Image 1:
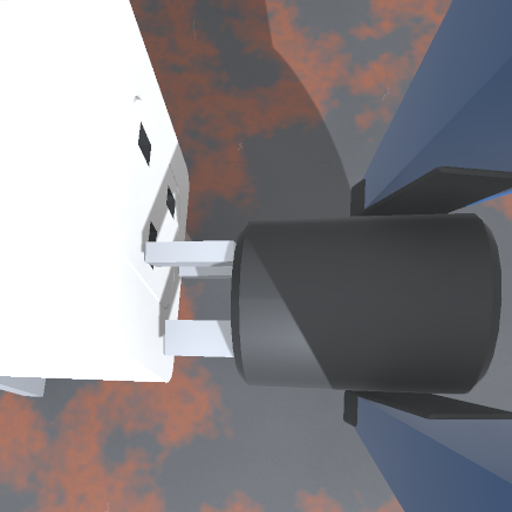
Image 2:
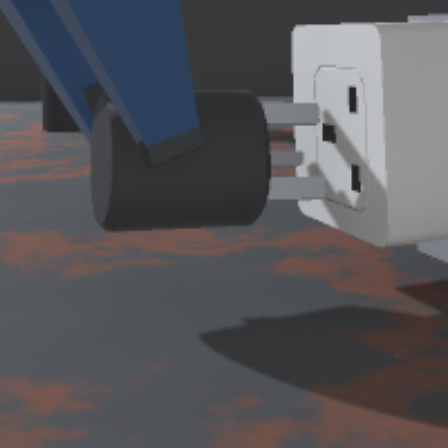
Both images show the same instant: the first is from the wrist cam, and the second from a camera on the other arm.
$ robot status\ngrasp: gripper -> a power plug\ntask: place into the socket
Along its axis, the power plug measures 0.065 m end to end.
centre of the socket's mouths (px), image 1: (155, 214)
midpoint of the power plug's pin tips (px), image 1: (166, 304)
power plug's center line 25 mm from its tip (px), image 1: (275, 305)
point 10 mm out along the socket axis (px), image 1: (199, 214)
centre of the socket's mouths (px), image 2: (339, 135)
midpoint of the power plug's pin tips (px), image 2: (308, 155)
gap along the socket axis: 2 mm
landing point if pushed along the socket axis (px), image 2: (314, 155)
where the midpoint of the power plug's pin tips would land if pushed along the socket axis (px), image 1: (156, 304)
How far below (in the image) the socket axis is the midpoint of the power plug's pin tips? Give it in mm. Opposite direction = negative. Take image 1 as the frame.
20
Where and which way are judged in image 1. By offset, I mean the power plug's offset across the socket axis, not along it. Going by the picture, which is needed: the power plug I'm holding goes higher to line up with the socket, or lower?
higher
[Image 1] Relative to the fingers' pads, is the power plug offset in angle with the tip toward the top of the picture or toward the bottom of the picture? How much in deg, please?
0.4° down
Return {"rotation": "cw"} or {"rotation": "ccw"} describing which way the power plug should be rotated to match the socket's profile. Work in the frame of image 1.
{"rotation": "cw"}
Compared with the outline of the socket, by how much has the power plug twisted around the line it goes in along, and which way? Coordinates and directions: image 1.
Anticlockwise, 15.9°.
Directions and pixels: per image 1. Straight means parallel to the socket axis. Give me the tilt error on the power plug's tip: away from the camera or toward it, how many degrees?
Away from the camera, 3.5°
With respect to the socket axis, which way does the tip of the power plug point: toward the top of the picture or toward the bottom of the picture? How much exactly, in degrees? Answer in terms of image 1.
0.9° down
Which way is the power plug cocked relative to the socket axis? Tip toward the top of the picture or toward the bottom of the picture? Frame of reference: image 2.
down
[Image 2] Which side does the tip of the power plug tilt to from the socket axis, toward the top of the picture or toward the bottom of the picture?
down
